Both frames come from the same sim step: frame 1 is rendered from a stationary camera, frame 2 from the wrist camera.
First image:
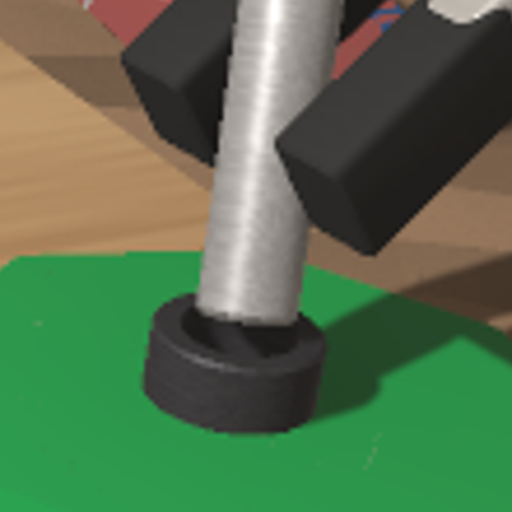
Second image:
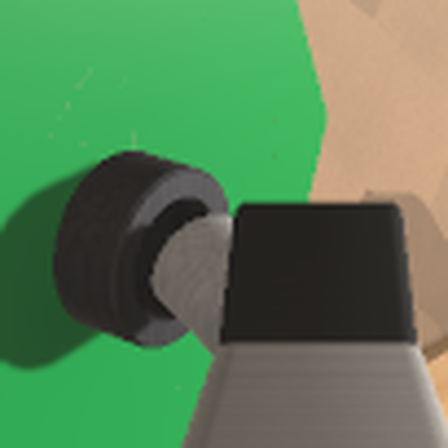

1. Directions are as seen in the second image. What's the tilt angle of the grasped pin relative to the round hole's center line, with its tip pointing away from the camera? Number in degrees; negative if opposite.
4
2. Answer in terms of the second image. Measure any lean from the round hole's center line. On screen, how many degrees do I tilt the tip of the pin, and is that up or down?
21°, down
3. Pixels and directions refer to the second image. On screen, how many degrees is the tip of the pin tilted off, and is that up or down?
21°, up
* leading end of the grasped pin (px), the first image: (245, 318)
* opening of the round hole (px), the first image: (240, 329)
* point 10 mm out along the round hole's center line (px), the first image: (256, 236)
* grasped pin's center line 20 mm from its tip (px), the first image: (275, 111)
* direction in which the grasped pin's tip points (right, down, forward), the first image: [-0.11, 0.98, 0.14]
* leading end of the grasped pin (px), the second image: (192, 255)
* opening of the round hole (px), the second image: (176, 259)
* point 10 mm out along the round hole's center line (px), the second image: (265, 290)
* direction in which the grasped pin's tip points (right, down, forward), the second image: [-0.62, -0.57, 0.55]
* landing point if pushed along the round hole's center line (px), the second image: (178, 250)
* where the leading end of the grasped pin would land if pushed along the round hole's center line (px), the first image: (243, 333)
